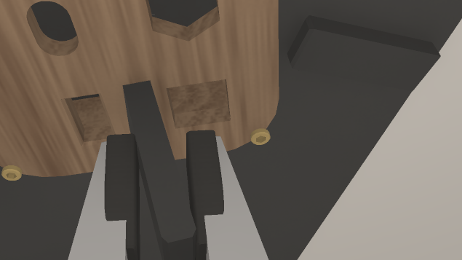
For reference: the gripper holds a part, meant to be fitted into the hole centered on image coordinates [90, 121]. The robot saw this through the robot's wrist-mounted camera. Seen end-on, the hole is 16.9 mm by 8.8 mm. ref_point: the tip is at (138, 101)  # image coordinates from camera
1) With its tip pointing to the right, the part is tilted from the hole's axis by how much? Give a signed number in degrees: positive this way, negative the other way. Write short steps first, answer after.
Tip at (138, 101)
30 mm back along its center line: (164, 196)
If it were straight, that would be at (139, 198)
The difference has a component of 25.1 px to the right
At about 4.63 px/mm, that's 25.1 / 4.63 = 5.4 mm
Its back end leans asin(5.4 / 30) = 10° that way, so its tip points to the left
Answer: -10
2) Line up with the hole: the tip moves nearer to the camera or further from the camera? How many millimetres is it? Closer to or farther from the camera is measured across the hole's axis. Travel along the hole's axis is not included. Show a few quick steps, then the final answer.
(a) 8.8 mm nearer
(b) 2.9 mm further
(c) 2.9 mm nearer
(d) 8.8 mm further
Tip at (138, 101), hole at (90, 121)
Gap along the axis ≈ 0.9 mm
Pushed straight in, it lands at (138, 99)
Its miss has a component of 24.0 px nearer to the camera
Scale that way ≈ 2.73 px/mm
Offset = 24.0 / 2.73 = 8.8 mm
Answer: d
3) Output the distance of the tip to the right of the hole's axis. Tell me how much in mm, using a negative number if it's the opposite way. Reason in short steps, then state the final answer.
Tip at (138, 101), hole at (90, 121)
Gap along the axis ≈ 0.9 mm
Pushed straight in, it lands at (138, 99)
Its miss has a component of 47.0 px to the right
Scale that way ≈ 3.89 px/mm
Offset = 47.0 / 3.89 = 12.1 mm
Answer: 12.1
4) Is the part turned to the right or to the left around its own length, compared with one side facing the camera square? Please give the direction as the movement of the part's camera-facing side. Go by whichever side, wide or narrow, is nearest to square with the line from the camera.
right
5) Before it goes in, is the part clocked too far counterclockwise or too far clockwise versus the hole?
clockwise
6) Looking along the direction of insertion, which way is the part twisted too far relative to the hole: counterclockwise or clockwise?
clockwise
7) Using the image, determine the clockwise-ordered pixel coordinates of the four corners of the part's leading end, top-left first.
(126, 84), (145, 81), (149, 117), (131, 120)
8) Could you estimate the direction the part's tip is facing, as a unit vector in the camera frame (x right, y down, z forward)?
[-0.26, -0.72, 0.64]
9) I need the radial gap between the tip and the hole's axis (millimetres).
14.9 mm
